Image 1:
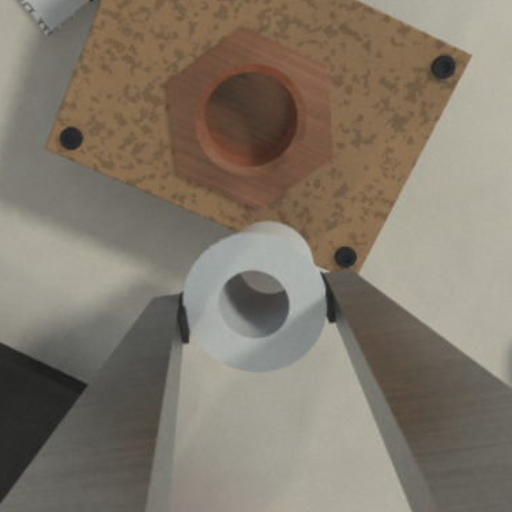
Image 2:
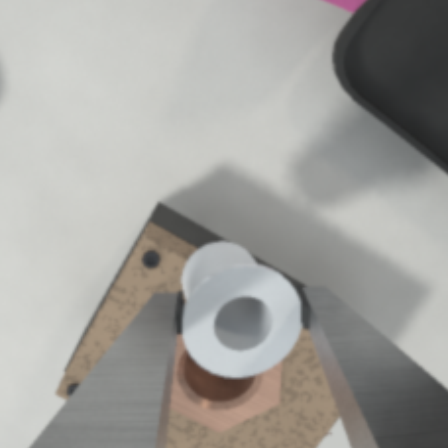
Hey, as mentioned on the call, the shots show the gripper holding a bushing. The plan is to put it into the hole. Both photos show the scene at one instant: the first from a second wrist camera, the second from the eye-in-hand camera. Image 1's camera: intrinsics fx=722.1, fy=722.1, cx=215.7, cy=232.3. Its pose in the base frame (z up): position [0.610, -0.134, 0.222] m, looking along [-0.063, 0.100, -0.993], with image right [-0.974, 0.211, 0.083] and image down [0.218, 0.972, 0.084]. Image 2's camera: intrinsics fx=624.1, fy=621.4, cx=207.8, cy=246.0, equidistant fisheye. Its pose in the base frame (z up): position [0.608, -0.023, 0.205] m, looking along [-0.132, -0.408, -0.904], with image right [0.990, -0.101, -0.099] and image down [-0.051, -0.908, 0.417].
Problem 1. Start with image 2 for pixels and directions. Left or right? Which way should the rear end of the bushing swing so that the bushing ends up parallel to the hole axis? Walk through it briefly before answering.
Leading end at [220, 278]
30 mm back along its center line: [242, 321]
If it were straight, that would be at [222, 315]
The difference has a component of 19.5 px right
At about 4.08 px/mm, that's 19.5 / 4.08 = 4.8 mm
Its rear end leans asin(4.8 / 30) = 9° that way, so its leading end points left
Answer: left
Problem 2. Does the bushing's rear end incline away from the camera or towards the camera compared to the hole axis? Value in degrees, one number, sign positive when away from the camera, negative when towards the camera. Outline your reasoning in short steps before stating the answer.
Leading end at [220, 278]
30 mm back along its center line: [242, 321]
If it were straight, that would be at [222, 315]
The difference has a component of 7.8 px away from the camera
At about 3.77 px/mm, that's 7.8 / 3.77 = 2.1 mm
Its rear end leans asin(2.1 / 30) = 4° that way, so its leading end points towards the camera
Answer: 4
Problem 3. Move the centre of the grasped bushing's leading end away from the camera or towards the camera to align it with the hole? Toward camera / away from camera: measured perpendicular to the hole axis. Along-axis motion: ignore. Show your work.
Leading end at [220, 278], hole at [220, 373]
Gap along the axis ≈ 8.7 mm
Pushed straight in, it lands at [219, 269]
Its miss has a component of 103.6 px towards the camera
Scale that way ≈ 2.95 px/mm
Offset = 103.6 / 2.95 = 35.1 mm
Answer: away
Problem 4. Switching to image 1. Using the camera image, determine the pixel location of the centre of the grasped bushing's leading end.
[268, 265]
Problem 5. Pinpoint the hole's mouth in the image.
[251, 121]
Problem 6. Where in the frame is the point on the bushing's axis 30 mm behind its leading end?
[254, 302]
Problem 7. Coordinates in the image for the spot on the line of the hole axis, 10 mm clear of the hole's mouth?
[253, 125]
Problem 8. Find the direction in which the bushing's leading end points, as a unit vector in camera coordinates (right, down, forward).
[0.17, -0.22, 0.96]
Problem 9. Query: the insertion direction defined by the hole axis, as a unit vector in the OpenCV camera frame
[0.00, -0.26, 0.96]
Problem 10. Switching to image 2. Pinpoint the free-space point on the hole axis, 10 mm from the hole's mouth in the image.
[220, 387]
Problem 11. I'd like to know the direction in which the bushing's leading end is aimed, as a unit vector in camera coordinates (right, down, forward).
[-0.16, -0.31, 0.94]
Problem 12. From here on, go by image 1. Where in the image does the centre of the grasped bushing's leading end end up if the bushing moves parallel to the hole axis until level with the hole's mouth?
[265, 254]
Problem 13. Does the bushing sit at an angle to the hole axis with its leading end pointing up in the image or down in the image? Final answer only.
down
